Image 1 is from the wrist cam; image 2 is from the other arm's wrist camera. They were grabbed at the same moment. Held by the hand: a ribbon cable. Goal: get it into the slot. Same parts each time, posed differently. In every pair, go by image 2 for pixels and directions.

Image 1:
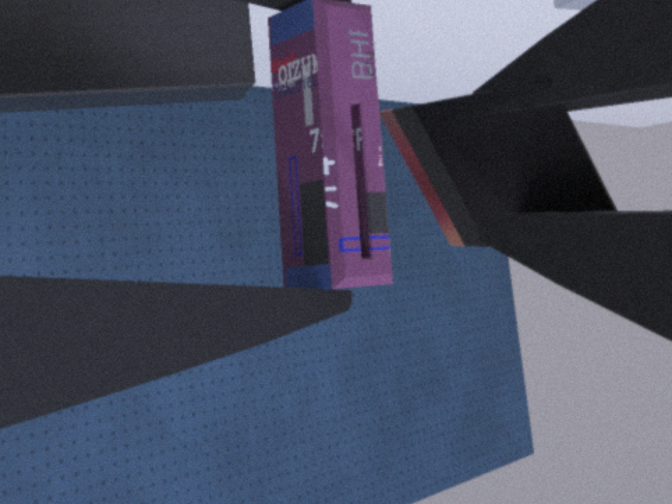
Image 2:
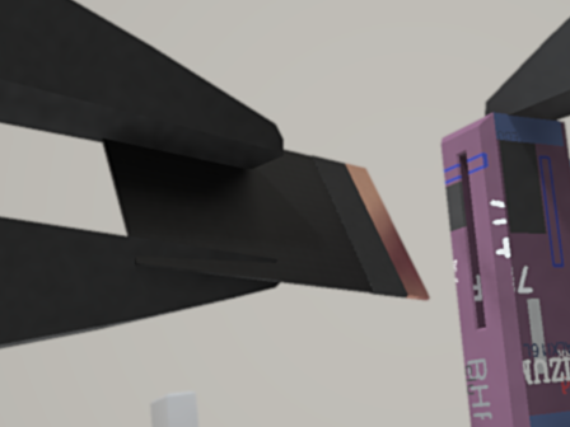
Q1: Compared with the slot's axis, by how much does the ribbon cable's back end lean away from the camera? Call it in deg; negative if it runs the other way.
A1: -8
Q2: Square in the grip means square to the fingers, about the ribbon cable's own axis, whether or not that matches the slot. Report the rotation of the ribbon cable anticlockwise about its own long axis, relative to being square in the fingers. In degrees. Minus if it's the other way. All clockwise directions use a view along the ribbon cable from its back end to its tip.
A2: 31
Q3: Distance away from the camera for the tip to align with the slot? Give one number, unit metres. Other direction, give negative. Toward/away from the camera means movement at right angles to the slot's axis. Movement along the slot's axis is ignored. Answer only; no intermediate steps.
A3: -0.0022
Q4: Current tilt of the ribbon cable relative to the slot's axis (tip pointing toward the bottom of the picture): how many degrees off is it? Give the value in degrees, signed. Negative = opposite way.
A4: 7
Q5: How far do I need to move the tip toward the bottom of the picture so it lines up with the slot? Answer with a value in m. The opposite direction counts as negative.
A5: 0.0009
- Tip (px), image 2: (395, 230)
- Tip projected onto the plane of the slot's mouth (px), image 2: (461, 232)
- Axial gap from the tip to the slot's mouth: 0.0119 m

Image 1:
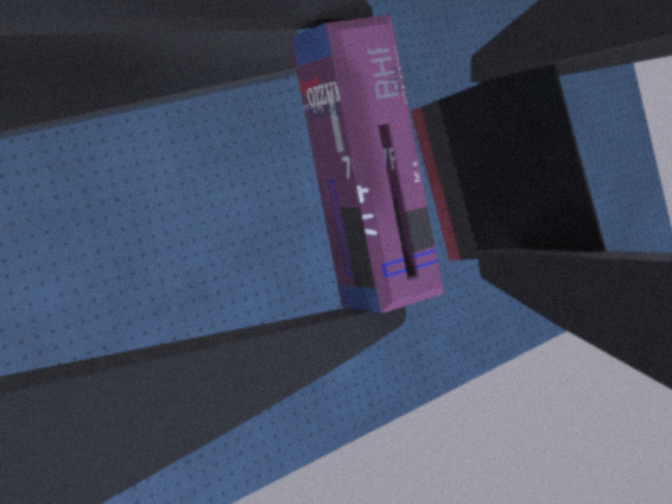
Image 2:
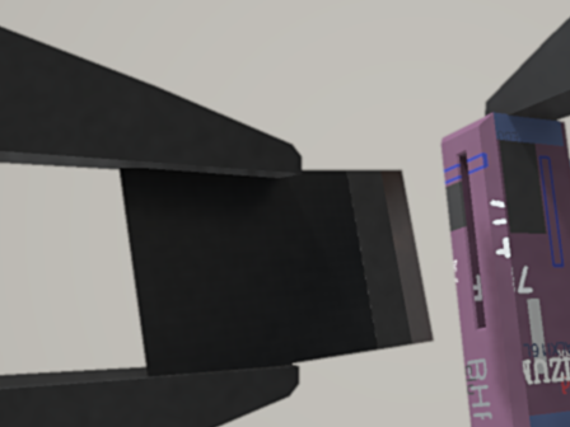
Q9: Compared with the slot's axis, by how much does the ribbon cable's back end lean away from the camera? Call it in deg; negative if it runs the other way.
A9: -7
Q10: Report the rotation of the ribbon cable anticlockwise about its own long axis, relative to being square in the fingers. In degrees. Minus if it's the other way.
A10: 12
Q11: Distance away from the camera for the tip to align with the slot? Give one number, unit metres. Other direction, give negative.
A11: -0.0008
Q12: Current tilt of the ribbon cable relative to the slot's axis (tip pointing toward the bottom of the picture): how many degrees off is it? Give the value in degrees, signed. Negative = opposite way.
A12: -4
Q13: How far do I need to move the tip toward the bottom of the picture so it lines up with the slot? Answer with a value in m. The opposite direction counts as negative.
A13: -0.0023
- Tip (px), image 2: (416, 254)
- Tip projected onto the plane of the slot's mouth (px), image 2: (467, 255)
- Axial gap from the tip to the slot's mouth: 0.0091 m

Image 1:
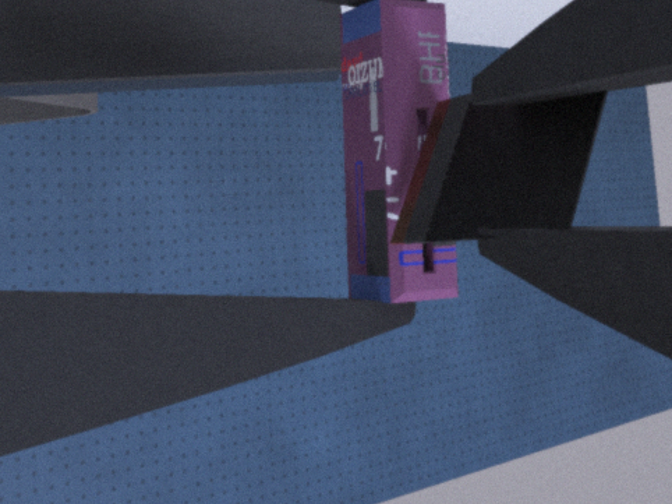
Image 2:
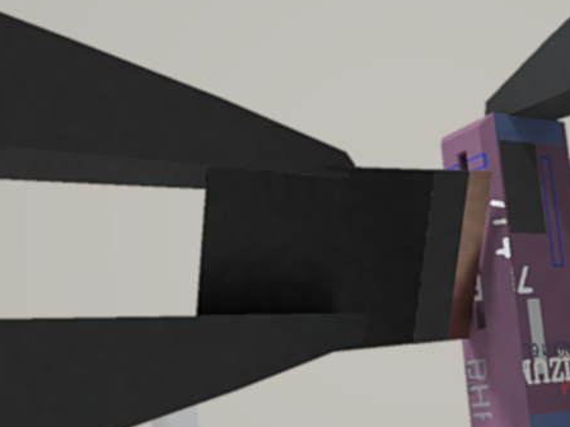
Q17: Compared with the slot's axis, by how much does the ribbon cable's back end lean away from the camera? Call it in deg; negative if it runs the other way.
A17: 0
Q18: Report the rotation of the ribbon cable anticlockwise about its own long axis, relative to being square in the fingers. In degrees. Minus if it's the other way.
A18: -25
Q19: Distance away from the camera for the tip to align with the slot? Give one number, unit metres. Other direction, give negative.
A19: 0.0028
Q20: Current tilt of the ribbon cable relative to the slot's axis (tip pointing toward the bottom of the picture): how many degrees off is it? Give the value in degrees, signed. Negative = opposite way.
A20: -2
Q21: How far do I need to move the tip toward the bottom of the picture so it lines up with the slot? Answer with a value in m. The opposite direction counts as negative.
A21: -0.0024
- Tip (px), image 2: (479, 256)
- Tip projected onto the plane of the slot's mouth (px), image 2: (482, 256)
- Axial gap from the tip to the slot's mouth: 0.0006 m

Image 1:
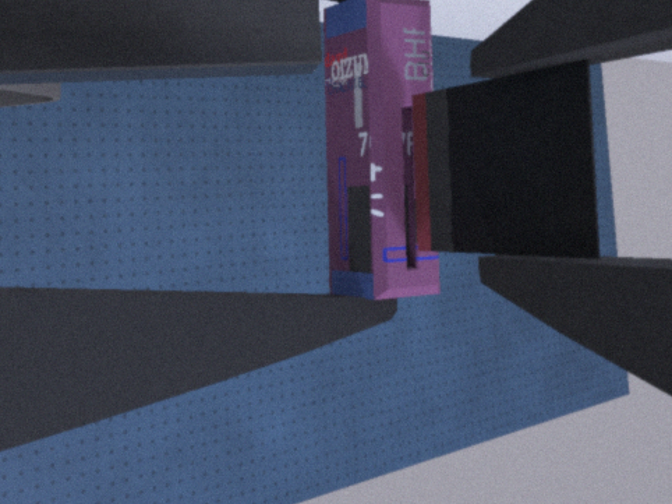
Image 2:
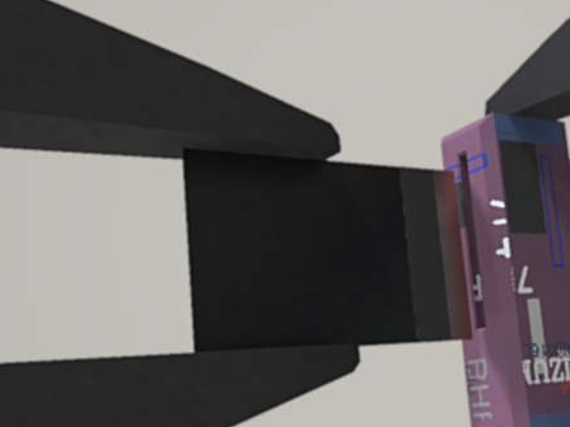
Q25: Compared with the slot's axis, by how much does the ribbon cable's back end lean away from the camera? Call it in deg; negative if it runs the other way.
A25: -3
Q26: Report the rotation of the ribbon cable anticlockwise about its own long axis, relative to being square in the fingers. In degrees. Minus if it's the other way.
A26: 0
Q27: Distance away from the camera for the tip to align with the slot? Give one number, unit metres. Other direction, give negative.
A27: 0.0004
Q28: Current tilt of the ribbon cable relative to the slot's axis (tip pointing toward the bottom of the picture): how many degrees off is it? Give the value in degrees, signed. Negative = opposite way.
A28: 0
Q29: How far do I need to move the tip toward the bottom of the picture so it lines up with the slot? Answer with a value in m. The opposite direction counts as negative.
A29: -0.0022
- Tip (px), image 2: (461, 254)
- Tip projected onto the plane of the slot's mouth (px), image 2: (472, 254)
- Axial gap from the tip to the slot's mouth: 0.0019 m

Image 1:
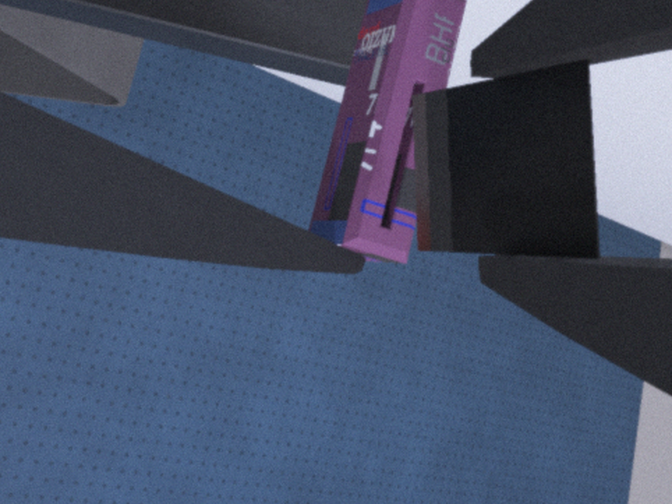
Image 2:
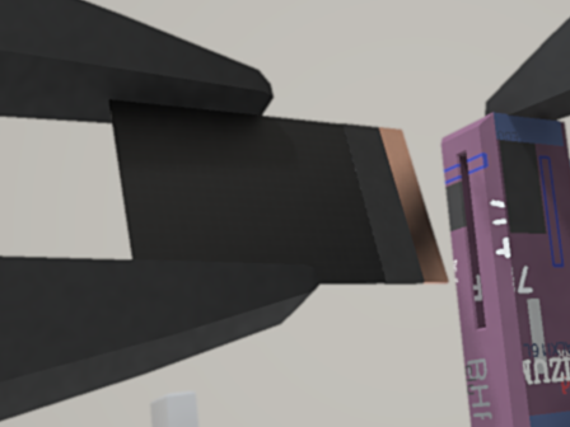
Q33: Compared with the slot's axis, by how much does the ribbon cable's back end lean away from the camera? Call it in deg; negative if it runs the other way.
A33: 0
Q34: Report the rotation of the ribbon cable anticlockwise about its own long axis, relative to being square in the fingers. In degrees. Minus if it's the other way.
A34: 0
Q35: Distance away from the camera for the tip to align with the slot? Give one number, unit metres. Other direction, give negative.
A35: 0.0010
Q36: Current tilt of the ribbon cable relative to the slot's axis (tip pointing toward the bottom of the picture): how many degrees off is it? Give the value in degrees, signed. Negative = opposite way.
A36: 0
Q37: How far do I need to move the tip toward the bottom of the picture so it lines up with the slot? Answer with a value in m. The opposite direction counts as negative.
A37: 0.0049
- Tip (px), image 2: (423, 203)
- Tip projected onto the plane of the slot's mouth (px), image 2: (476, 206)
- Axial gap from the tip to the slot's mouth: 0.0094 m
